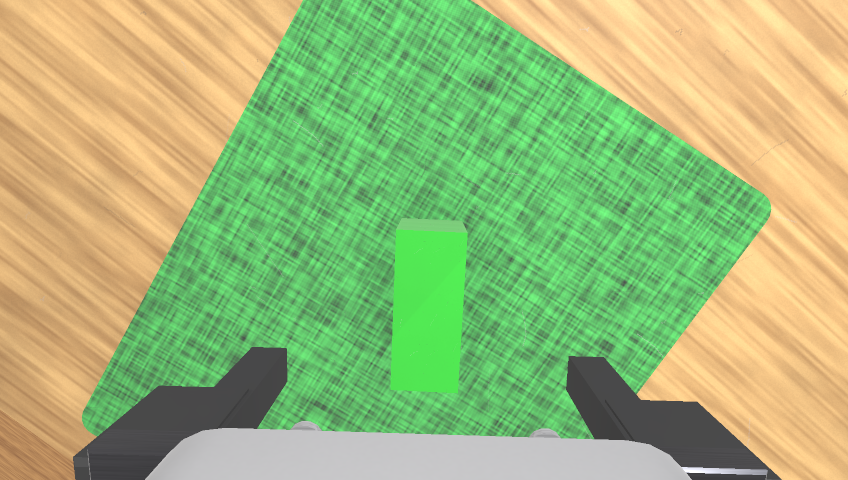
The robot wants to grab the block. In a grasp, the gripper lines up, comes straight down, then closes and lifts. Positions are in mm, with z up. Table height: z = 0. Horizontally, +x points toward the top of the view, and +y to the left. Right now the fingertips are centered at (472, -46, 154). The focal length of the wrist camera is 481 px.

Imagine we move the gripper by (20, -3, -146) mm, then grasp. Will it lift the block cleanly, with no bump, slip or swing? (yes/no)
yes
